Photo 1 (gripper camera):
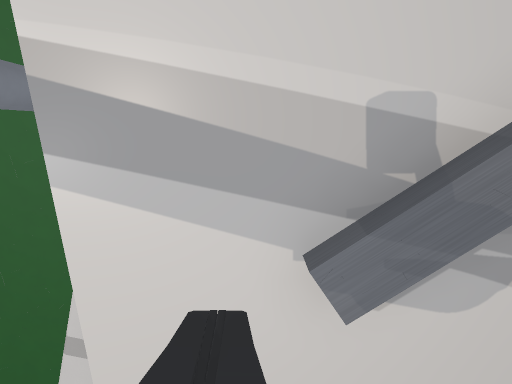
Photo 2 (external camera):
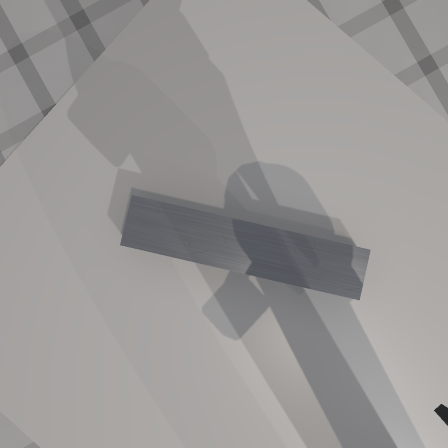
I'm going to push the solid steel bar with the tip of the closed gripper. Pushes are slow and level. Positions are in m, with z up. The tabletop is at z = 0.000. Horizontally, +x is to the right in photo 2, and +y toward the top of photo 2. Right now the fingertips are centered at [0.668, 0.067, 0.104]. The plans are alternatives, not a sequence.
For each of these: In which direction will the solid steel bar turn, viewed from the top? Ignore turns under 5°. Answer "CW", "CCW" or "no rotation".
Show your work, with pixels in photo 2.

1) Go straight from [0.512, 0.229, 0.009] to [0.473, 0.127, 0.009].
Center of mass: [244, 246]
Path: [171, 148] to [122, 276]
Looking along the push, its line passes 0.082 m right of the center of mass.
Pushing on the right turns it counterclockwise.
Answer: CCW

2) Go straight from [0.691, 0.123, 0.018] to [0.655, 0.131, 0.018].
Center of mass: [244, 246]
Path: [403, 283] to [355, 272]
The line of the push goes through the center of mass.
That leaves almost no lever to turn it.
Answer: no rotation
